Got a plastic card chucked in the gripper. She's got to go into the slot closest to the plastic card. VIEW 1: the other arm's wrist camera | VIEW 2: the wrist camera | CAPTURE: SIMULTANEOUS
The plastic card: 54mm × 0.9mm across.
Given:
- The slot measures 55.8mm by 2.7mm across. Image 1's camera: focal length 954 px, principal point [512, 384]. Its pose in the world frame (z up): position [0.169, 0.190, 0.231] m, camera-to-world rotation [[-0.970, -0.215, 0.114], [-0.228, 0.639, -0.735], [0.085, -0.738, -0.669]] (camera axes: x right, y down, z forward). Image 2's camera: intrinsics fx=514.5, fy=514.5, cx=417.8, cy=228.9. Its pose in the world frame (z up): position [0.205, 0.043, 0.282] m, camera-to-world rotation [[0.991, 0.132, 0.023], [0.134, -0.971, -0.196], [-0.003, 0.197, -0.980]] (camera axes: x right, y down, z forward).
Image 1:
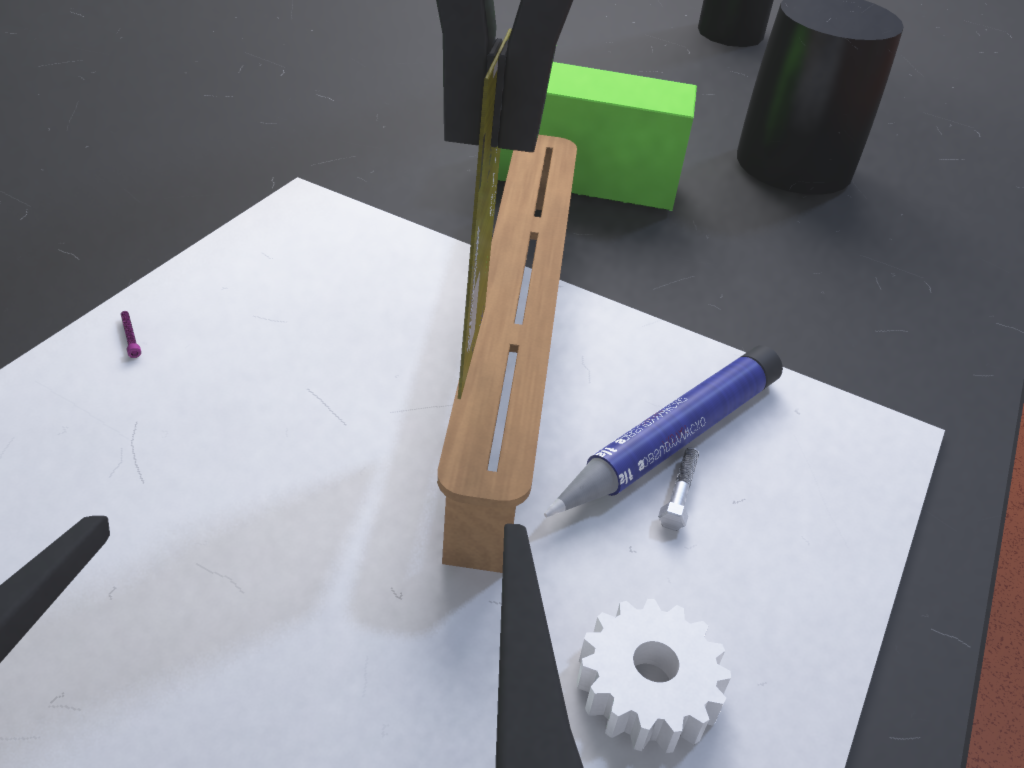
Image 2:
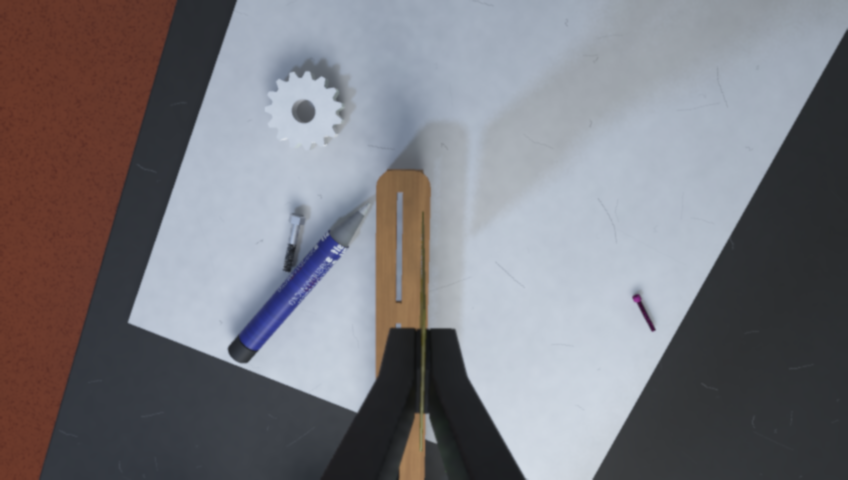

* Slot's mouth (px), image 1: [503, 403]
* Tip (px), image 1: [472, 350]
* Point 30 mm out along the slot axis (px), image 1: [512, 325]
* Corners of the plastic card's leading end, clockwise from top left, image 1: [481, 310], [484, 310], [461, 397], [458, 396]
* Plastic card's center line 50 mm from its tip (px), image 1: [487, 189]
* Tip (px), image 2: [421, 266]
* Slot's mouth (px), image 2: [399, 248]
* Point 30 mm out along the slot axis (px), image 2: [396, 264]
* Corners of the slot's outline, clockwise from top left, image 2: [397, 192], [402, 192], [401, 302], [395, 302]
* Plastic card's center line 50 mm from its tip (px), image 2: [422, 323]
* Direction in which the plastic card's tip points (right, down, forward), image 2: [0.00, -0.36, 0.93]
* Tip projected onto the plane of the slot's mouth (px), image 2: [421, 257]
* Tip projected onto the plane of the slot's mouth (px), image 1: [469, 388]
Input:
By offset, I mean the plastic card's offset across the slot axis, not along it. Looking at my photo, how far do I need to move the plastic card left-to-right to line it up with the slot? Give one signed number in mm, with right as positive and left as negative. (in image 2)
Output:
-11.1 mm
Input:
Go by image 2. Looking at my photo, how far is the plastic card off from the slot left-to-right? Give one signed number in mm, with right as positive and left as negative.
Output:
+11.1 mm
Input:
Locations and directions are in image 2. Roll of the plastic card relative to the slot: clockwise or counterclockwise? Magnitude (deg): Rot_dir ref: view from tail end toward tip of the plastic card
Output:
0°
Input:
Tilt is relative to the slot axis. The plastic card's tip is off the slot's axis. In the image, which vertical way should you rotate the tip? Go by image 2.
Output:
Down
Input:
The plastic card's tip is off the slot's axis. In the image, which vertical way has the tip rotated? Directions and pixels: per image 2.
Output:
Up
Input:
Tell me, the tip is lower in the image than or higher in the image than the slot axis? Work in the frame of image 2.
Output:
Lower
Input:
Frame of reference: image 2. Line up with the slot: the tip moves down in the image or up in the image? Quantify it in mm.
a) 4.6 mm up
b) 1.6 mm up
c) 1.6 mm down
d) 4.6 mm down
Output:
a
